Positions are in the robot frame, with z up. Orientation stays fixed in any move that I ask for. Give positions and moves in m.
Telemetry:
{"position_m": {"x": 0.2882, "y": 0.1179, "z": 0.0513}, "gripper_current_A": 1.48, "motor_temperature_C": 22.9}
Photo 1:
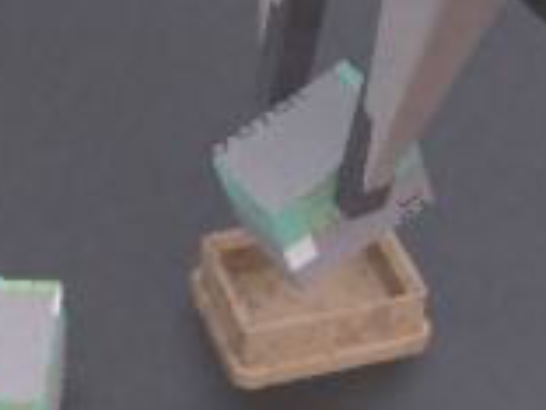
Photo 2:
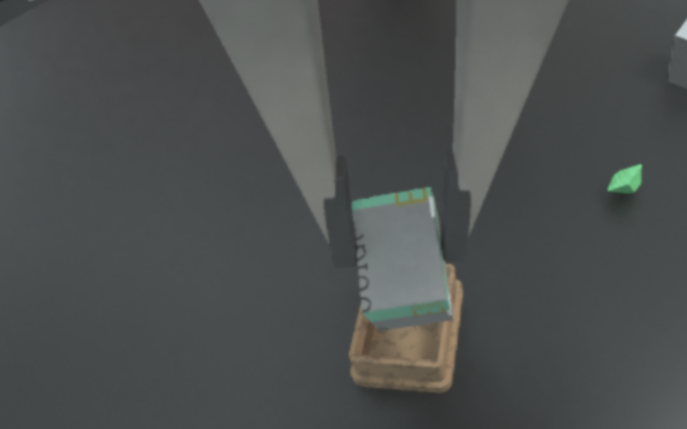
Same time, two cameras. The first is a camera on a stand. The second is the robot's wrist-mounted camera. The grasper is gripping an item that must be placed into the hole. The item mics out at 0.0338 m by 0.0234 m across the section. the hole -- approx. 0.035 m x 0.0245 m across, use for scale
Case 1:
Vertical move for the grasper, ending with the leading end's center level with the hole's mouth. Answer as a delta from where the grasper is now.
{"x": 0.0000, "y": 0.0000, "z": -0.0177}
